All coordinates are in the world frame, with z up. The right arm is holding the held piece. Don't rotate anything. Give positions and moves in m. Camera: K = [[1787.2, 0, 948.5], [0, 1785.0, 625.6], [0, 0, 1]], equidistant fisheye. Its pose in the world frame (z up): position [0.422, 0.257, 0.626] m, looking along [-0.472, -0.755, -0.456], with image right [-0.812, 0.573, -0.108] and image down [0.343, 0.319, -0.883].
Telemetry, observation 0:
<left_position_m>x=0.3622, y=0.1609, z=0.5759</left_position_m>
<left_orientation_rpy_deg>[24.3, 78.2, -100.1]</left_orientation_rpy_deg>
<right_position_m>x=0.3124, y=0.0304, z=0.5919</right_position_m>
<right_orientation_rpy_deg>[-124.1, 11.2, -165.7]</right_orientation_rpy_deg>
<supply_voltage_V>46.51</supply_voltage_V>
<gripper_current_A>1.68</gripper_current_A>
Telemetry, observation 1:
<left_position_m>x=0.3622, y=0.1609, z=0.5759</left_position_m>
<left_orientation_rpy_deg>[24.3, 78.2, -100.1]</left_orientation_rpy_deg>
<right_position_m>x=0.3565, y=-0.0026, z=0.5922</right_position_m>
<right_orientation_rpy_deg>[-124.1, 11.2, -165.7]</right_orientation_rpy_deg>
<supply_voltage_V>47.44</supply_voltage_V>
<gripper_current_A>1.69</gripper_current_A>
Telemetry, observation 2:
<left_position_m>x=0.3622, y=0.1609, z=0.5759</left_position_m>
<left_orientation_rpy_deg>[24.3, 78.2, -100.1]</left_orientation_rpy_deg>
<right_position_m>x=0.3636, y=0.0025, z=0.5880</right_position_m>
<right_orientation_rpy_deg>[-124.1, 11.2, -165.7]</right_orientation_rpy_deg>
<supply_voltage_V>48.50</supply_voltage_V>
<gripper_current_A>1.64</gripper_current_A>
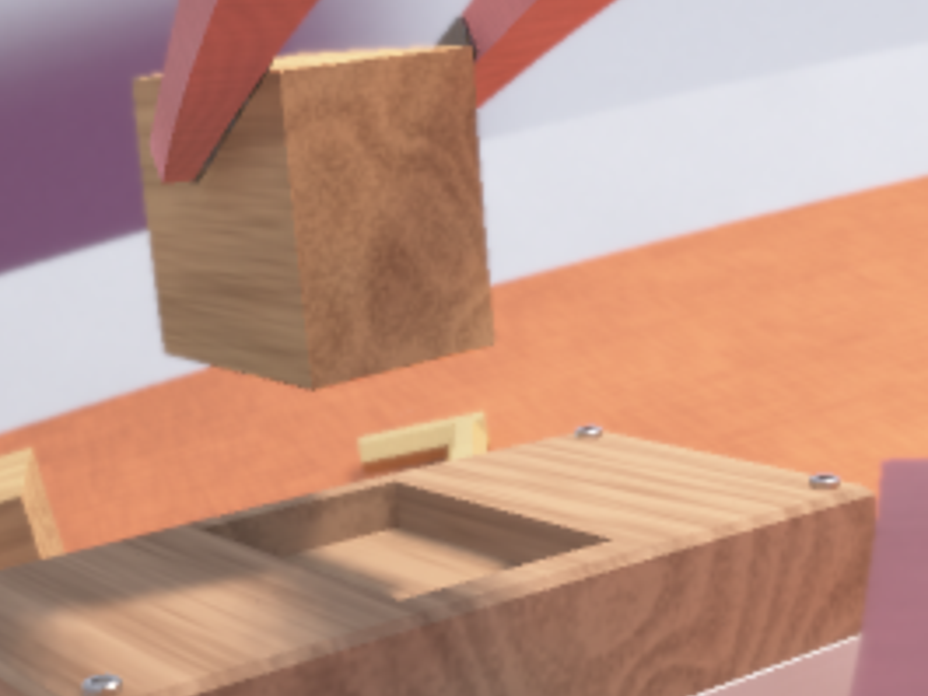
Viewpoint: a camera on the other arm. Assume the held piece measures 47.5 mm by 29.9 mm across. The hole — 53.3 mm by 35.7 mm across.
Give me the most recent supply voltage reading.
48.50 V
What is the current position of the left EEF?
x=0.3622, y=0.1609, z=0.5759
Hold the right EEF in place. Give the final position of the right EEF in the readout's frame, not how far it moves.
x=0.3636, y=0.0025, z=0.5880
